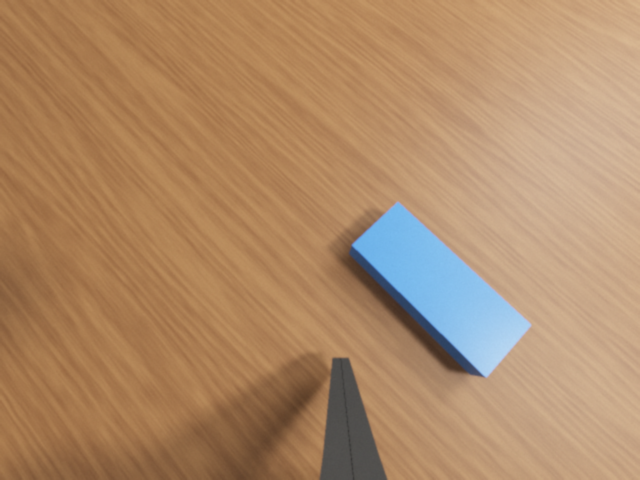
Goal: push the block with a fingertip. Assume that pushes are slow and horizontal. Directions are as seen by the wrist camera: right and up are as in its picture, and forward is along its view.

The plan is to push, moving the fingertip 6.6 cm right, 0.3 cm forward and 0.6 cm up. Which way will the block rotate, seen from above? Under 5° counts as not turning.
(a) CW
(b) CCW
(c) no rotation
b
